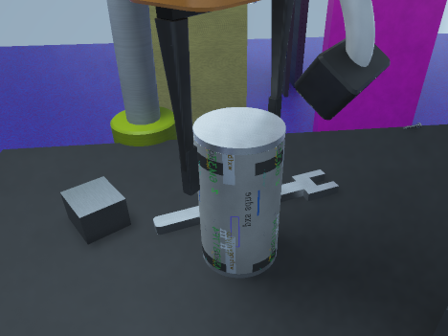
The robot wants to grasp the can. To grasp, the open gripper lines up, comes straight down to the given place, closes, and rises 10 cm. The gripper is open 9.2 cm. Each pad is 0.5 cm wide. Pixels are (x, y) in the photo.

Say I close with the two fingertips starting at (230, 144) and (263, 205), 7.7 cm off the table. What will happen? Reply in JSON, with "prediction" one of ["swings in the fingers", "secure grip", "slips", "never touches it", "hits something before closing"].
{"prediction": "secure grip"}
